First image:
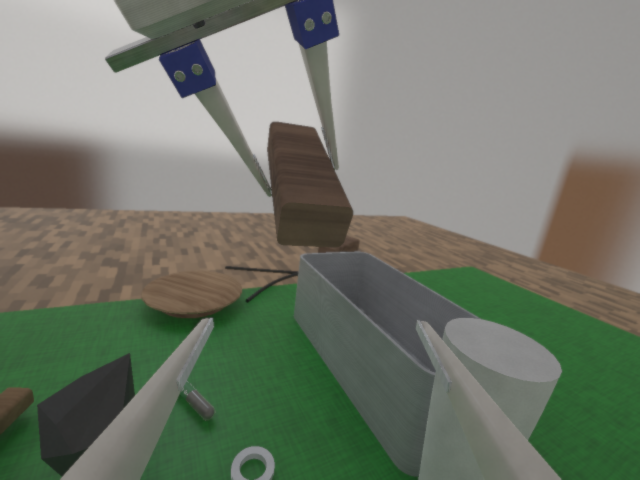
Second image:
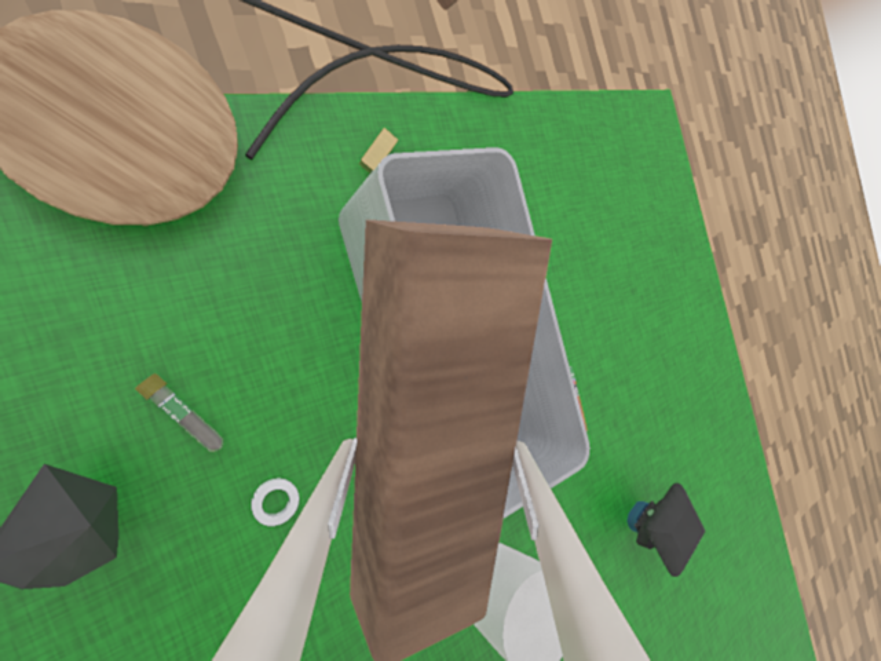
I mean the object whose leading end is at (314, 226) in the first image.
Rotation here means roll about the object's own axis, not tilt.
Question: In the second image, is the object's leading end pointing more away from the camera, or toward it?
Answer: away
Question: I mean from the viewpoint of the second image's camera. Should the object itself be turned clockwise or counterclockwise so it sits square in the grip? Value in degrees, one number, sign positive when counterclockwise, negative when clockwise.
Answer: -28
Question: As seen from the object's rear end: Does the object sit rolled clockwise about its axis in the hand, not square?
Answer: no
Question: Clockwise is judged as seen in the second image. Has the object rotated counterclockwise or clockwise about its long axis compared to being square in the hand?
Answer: counterclockwise
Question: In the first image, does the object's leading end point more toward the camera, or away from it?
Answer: toward
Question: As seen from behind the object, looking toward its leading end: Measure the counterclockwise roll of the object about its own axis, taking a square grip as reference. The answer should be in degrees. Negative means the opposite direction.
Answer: 28
